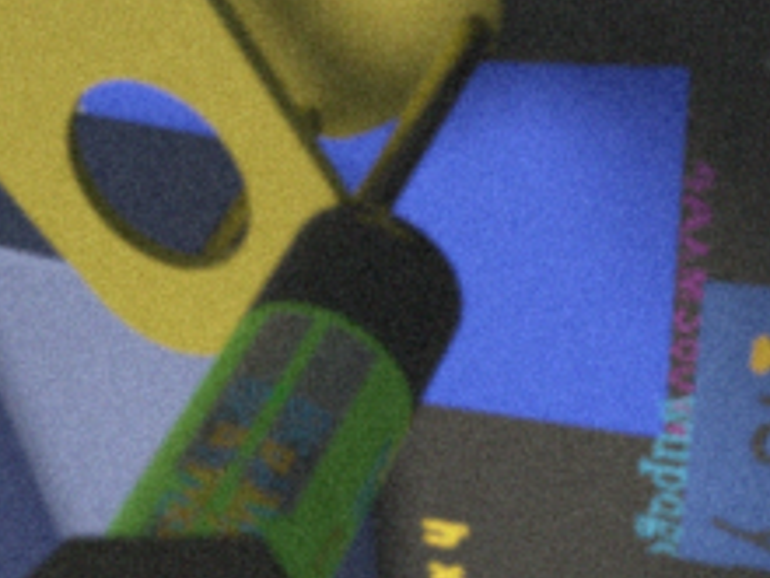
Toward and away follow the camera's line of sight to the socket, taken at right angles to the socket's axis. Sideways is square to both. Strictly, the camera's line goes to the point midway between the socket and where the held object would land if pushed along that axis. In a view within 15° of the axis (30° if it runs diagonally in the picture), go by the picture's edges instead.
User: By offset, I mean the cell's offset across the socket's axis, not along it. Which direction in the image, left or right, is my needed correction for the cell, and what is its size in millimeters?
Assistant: Left, 26 mm

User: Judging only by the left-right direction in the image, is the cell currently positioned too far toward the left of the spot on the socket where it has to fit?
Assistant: No
